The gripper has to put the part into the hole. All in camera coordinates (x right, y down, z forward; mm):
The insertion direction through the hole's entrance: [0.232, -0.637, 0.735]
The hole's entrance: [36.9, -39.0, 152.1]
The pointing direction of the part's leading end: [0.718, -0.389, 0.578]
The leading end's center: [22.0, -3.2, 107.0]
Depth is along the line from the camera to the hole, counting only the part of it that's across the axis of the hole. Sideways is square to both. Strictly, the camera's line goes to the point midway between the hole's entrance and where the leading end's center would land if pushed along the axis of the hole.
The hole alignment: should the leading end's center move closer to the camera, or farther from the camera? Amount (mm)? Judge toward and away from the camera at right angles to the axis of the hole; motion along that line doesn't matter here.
farther, 2.6 mm

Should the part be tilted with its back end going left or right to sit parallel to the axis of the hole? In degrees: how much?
right, 32 deg

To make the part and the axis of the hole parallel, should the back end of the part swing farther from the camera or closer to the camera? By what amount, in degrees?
farther, 7 deg

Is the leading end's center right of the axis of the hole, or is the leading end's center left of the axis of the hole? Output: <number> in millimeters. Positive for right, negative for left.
-1.1
